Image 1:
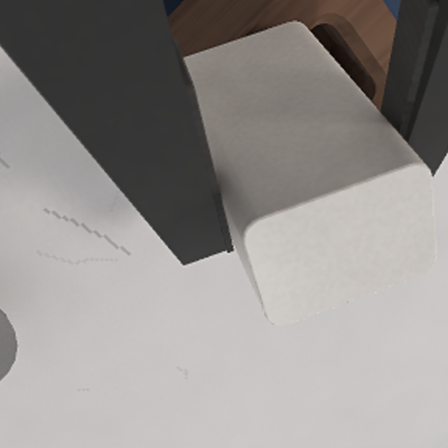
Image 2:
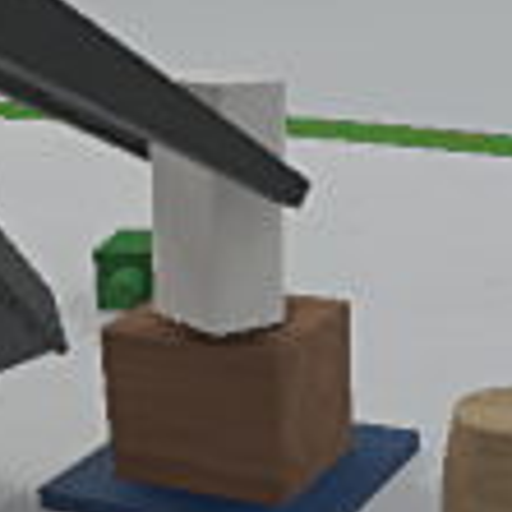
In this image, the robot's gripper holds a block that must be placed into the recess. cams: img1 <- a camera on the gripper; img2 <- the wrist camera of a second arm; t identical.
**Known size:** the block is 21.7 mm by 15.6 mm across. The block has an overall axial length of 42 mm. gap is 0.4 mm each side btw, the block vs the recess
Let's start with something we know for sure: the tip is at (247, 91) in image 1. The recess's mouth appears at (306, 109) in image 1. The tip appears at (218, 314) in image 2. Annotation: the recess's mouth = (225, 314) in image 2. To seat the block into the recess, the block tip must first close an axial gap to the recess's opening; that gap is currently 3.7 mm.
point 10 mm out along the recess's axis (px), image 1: (326, 135)
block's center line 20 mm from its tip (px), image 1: (287, 154)
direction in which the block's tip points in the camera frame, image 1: [-0.31, -0.68, 0.67]
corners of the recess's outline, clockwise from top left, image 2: (151, 321), (195, 296), (299, 307), (258, 333)
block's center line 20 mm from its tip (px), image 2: (217, 203)
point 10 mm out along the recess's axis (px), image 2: (223, 262)
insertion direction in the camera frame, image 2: [-0.01, 0.91, 0.42]
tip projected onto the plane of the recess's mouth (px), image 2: (219, 334)
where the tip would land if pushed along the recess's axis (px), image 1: (241, 82)
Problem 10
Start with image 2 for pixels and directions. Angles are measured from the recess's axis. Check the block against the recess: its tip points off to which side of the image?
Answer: Left
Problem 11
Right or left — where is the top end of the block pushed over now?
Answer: It is pushed over to the right.
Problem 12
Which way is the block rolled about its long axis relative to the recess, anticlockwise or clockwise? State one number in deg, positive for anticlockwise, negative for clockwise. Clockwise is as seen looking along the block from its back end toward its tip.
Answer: -26
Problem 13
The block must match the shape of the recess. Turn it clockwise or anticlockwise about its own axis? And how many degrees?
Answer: 26 degrees anticlockwise
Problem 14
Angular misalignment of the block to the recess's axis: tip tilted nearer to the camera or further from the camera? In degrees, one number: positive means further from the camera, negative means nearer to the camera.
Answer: -2
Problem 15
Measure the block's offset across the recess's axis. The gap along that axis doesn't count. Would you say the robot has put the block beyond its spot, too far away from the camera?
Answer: No
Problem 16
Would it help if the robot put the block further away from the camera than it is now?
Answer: Yes
